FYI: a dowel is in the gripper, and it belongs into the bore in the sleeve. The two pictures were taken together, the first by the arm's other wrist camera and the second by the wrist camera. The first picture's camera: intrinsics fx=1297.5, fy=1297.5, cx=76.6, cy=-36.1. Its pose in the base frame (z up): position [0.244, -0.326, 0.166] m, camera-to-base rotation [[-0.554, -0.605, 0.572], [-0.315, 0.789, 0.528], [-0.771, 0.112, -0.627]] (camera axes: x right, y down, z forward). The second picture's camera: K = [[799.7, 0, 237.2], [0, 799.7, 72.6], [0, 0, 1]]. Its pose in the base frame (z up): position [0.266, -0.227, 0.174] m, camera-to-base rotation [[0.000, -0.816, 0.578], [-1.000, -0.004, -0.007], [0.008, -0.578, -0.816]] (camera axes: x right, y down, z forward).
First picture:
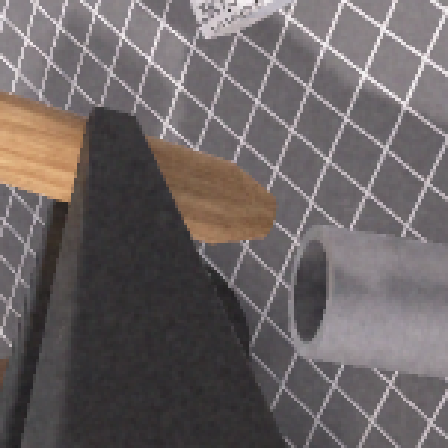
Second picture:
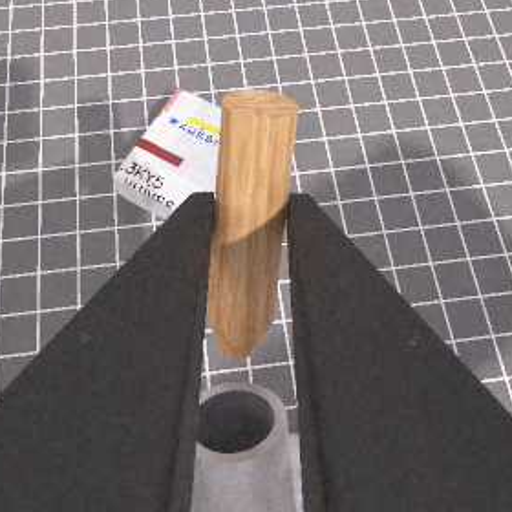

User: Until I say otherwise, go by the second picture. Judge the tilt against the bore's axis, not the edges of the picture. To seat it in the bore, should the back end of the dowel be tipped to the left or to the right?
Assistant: left

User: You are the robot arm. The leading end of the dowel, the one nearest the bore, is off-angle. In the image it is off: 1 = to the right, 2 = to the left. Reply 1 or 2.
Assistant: 2

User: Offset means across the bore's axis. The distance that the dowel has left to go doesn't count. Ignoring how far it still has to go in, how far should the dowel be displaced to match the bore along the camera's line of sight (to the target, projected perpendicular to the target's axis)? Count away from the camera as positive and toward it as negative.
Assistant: -9.7 mm

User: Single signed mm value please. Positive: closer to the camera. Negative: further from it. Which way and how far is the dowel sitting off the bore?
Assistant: -9.7

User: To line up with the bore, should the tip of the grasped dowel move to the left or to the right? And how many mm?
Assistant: 1.8 mm left
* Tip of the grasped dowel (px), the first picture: (265, 216)
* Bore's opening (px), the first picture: (310, 290)
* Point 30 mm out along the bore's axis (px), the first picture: (49, 251)
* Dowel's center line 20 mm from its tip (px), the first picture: (110, 169)
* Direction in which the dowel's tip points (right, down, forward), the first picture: [0.92, 0.31, 0.23]
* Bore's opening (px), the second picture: (232, 420)
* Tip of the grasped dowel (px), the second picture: (236, 346)
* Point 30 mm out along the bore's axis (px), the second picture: (208, 226)
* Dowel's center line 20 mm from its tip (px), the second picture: (248, 226)
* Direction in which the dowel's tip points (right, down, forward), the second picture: [-0.08, 0.94, 0.34]
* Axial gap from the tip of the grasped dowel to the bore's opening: 4.2 mm
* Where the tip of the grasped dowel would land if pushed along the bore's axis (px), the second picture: (239, 370)
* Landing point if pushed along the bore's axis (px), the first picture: (299, 221)

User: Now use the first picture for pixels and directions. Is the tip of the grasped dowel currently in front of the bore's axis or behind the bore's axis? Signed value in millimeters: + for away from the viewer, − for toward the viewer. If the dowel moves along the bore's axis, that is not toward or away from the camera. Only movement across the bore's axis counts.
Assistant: 6.3

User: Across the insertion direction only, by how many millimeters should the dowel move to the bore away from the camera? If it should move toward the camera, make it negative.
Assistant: -6.3 mm

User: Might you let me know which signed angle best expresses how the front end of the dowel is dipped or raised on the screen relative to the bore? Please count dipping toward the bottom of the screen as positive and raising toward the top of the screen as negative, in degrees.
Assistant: +7°

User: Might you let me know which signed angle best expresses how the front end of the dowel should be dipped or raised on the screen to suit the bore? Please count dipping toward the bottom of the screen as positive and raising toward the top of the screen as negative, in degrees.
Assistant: -7°
